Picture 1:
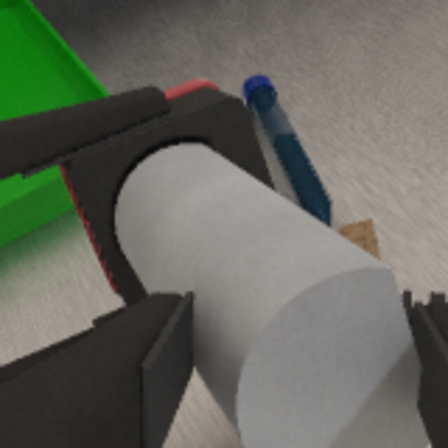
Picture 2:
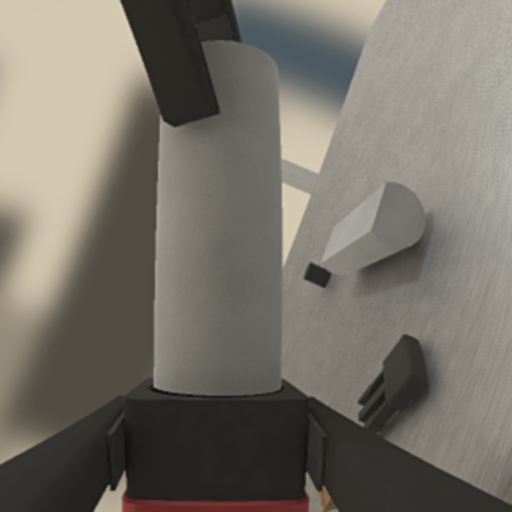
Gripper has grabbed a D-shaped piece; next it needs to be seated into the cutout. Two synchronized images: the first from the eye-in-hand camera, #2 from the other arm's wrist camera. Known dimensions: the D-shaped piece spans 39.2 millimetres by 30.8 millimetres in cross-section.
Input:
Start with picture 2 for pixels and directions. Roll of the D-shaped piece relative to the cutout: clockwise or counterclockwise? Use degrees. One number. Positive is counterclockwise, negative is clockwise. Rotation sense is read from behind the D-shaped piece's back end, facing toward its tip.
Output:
0
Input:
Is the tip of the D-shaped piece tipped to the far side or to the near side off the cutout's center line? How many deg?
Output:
0°
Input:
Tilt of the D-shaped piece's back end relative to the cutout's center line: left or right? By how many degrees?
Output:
right, 1°
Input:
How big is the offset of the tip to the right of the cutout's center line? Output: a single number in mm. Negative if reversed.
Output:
0
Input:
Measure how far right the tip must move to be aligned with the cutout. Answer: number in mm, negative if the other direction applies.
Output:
0
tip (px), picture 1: (187, 216)
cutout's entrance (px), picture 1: (188, 213)
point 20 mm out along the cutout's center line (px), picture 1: (207, 233)
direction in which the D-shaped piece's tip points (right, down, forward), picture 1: [-0.36, -0.24, 0.90]
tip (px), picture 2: (217, 385)
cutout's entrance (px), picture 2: (216, 386)
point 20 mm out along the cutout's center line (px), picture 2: (216, 322)
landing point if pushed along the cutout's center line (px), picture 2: (217, 387)
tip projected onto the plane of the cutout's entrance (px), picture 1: (187, 215)
